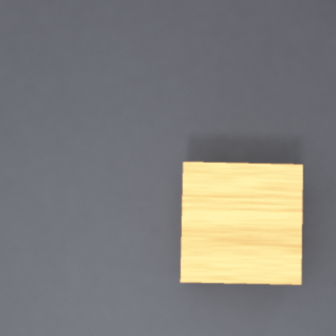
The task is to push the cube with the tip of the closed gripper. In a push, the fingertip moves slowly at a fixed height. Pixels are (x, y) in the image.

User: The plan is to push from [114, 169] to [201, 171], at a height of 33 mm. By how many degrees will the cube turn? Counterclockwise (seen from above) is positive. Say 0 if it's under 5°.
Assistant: -21
